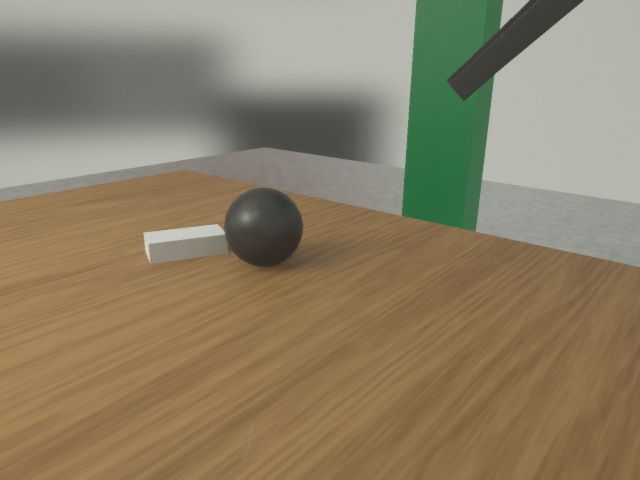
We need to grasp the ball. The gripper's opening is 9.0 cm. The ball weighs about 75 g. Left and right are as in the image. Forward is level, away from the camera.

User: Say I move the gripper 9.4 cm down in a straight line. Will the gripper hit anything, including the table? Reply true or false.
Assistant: false
